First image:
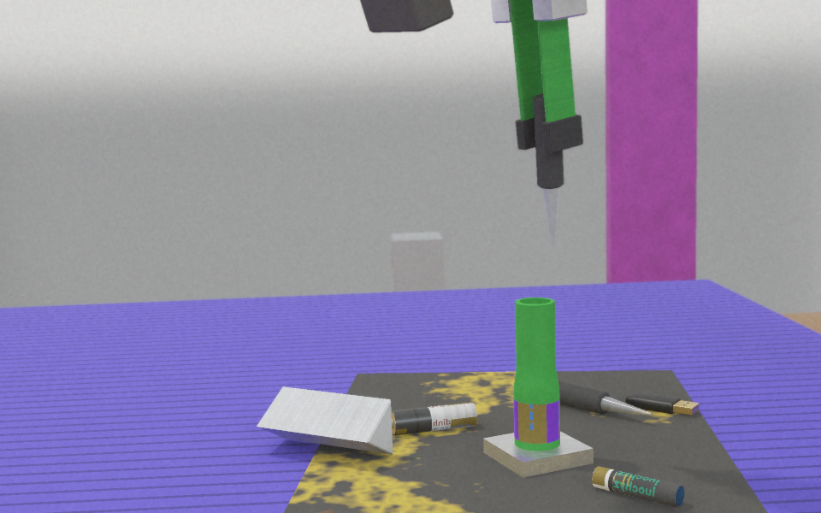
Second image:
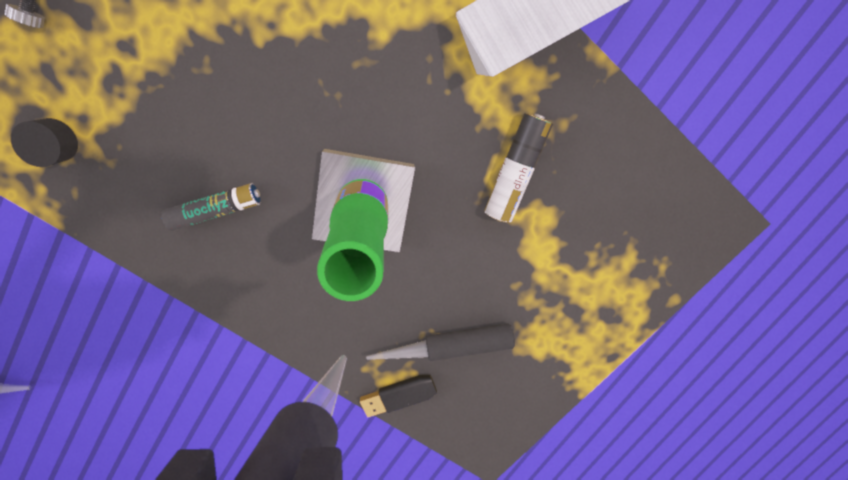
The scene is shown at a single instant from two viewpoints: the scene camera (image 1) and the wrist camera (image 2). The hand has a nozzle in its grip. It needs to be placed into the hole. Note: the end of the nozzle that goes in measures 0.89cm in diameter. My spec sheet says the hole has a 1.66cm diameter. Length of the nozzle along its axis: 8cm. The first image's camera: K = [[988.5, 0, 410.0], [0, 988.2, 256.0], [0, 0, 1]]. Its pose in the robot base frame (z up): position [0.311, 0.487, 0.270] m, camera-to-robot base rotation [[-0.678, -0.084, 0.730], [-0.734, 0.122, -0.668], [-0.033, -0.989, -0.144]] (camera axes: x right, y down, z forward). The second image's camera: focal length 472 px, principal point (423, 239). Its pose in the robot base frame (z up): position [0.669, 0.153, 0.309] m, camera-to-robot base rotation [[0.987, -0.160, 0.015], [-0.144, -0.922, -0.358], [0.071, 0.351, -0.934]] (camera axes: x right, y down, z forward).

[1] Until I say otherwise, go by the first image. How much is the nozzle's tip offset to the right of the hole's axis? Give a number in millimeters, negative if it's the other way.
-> 10
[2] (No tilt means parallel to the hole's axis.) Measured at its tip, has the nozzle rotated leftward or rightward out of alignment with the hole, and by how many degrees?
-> Rightward, 2°
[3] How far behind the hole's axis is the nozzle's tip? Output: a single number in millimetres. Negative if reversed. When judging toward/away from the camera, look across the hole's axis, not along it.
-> 8
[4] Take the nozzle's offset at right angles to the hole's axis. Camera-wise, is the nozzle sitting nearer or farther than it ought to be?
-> farther
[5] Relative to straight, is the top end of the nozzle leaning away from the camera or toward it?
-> It leans 12 degrees toward the camera.
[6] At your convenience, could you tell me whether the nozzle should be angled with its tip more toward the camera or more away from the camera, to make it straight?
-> Toward
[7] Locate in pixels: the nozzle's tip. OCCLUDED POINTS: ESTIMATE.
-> (553, 245)
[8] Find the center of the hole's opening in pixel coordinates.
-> (535, 301)
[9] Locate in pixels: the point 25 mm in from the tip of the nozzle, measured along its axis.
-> (551, 200)
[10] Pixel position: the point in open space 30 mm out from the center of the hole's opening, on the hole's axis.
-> (534, 244)
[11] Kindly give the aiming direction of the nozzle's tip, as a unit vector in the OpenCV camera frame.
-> [0.09, 0.94, 0.34]
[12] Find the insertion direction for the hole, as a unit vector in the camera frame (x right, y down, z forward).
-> [0.03, 0.99, 0.14]
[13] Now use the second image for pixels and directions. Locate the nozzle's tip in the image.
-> (343, 358)
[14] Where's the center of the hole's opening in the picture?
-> (350, 272)
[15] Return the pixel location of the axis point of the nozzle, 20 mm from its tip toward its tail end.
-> (323, 396)
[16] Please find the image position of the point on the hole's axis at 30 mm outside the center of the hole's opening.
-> (341, 320)
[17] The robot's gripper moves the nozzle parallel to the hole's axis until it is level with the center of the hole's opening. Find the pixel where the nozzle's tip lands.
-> (351, 308)
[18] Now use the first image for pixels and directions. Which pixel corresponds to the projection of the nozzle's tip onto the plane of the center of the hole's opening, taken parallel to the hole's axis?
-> (553, 297)
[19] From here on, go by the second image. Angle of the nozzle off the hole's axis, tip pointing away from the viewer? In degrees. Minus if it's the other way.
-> 8
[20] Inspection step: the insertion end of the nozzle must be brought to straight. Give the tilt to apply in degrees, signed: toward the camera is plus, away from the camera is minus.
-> 8°
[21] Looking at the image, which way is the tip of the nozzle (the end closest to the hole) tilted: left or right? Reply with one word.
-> right
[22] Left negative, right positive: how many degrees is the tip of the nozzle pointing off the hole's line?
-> 9°
